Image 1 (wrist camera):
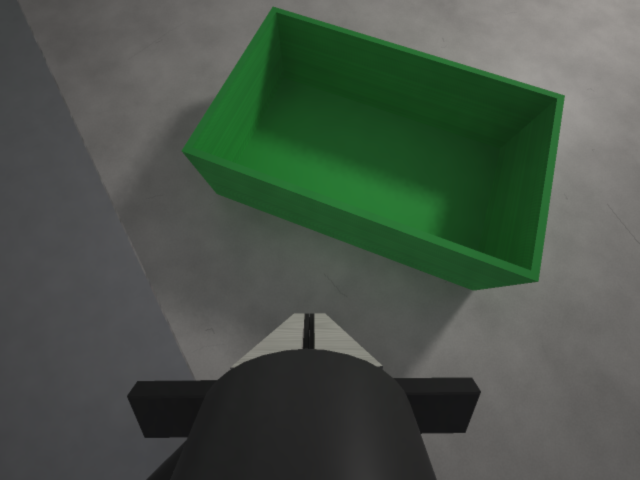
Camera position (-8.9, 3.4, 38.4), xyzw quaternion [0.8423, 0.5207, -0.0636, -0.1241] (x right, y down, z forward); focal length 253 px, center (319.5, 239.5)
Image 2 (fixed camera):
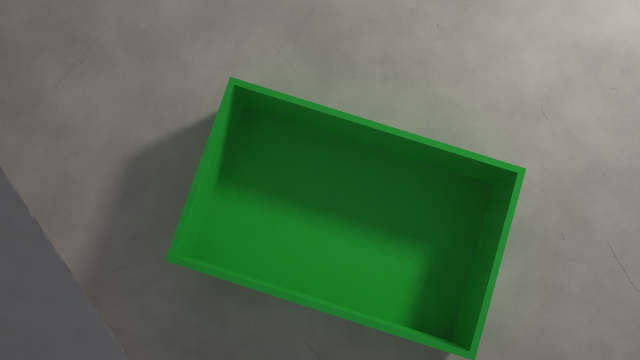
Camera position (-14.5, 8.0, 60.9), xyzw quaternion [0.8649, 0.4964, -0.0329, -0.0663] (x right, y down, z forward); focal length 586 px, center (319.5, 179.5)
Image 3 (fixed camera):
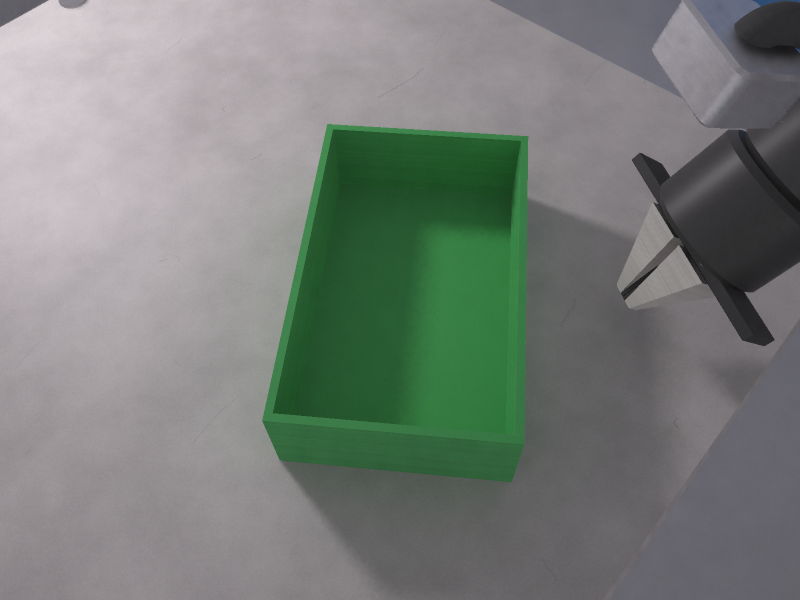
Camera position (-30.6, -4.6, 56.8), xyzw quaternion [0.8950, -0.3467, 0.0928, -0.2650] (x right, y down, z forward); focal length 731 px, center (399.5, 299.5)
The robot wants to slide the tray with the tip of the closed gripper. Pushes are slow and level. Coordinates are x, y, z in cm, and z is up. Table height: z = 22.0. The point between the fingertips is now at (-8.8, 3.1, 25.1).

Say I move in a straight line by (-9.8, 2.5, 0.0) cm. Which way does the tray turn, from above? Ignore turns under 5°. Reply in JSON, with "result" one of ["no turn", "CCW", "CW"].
{"result": "CW"}
